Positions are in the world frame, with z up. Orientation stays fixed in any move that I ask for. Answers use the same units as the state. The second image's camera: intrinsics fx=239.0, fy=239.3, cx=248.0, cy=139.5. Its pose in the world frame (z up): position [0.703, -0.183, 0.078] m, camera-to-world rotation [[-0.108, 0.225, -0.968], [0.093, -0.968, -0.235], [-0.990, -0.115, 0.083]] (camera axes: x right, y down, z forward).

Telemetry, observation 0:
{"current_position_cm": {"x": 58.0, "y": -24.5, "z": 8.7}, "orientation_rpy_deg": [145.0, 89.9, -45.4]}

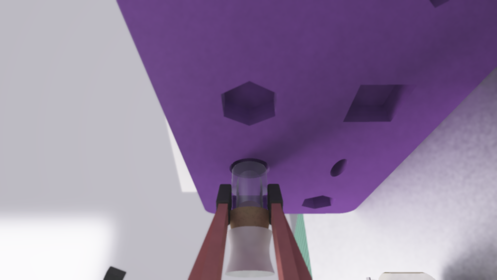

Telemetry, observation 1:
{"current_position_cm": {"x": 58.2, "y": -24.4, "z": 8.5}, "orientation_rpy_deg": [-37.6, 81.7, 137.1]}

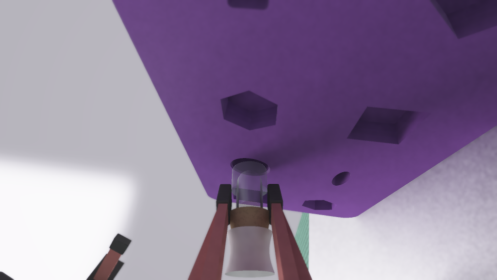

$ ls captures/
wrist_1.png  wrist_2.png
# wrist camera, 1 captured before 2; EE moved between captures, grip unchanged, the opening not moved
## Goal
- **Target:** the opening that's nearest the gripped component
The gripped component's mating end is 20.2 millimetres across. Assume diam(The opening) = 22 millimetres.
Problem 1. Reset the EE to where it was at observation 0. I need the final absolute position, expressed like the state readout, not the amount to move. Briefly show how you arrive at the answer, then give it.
Now at {"x": 58.2, "y": -24.4, "z": 8.5}
Move by {"x": -0.2, "y": -0.1, "z": 0.2}
x: 58.2 - 0.2 = 58.0
y: -24.4 - 0.1 = -24.5
z: 8.5 + 0.2 = 8.7
Answer: {"x": 58.0, "y": -24.5, "z": 8.7}
